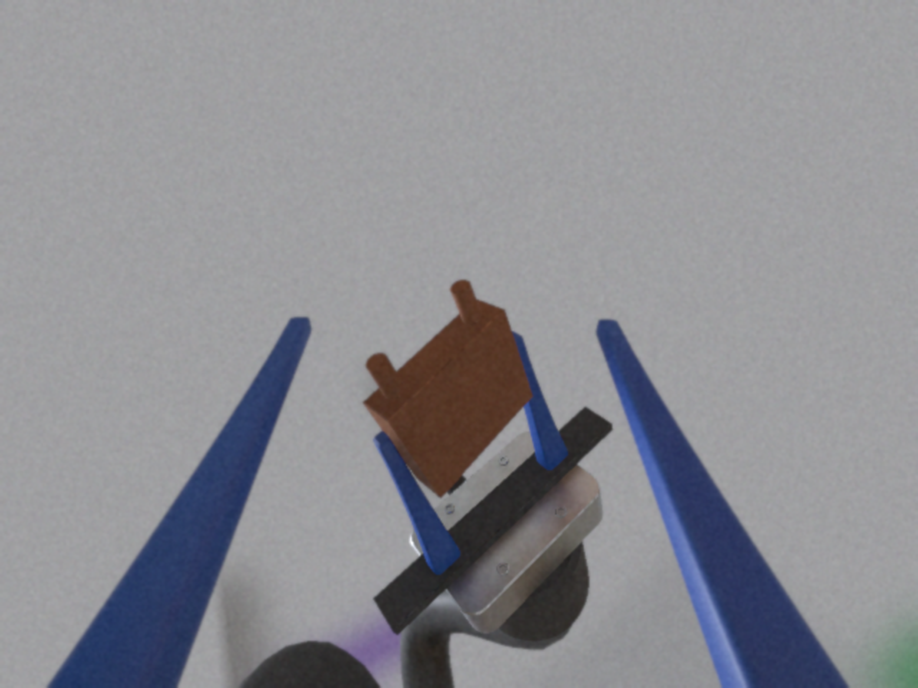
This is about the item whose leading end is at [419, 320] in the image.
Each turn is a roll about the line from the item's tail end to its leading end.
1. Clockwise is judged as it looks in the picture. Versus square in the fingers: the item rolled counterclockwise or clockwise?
Counterclockwise

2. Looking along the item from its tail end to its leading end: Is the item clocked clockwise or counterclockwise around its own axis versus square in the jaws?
Clockwise

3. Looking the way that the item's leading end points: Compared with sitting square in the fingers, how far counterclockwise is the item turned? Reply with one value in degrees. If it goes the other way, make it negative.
-7
